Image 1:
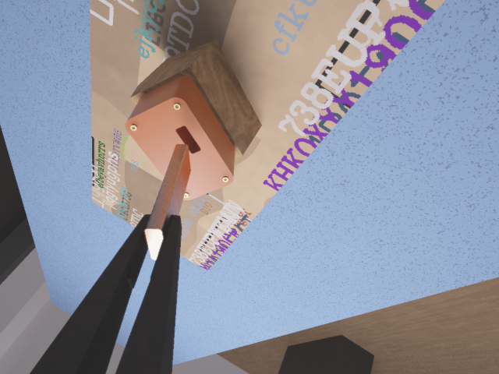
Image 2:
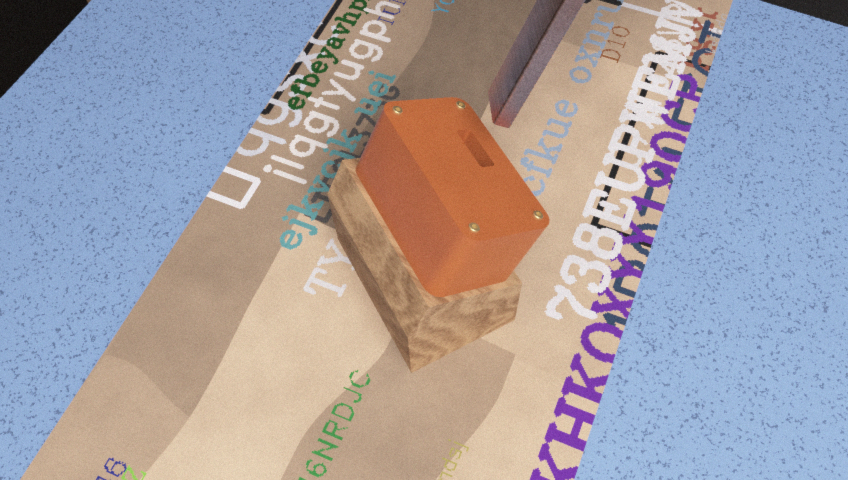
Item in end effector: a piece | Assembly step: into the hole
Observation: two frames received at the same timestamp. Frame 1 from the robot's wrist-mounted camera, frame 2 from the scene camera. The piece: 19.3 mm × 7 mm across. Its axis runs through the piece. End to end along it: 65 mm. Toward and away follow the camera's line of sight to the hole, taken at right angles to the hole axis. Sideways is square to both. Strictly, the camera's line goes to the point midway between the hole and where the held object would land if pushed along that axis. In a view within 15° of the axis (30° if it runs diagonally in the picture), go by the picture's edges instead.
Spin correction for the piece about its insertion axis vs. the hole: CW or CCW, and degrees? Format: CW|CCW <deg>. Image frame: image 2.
CCW 27
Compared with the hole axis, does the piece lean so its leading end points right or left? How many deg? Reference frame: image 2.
1° right
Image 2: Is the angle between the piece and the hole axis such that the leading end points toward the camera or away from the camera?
away
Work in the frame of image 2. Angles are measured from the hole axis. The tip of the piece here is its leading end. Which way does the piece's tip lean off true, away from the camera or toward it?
Away
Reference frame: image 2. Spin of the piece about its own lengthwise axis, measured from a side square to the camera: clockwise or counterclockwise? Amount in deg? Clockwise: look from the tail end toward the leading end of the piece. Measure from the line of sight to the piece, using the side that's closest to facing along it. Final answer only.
25° counterclockwise
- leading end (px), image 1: (183, 158)
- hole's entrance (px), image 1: (188, 140)
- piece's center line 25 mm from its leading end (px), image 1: (174, 186)
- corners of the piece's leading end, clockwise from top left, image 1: (175, 143), (188, 144), (191, 172), (179, 171)
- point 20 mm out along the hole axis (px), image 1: (183, 158)
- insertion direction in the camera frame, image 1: [0.01, -0.60, 0.80]
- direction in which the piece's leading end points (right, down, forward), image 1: [0.04, -0.62, 0.78]
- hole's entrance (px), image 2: (475, 147)
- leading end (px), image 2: (498, 108)
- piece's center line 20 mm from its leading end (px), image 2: (522, 66)
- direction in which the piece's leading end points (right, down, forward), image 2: [-0.35, 0.61, 0.71]
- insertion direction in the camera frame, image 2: [-0.38, 0.62, 0.69]
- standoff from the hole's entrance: 20.3 mm
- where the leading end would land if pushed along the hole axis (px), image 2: (475, 147)
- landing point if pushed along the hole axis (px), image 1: (188, 140)
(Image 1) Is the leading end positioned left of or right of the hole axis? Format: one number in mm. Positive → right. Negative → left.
0.0
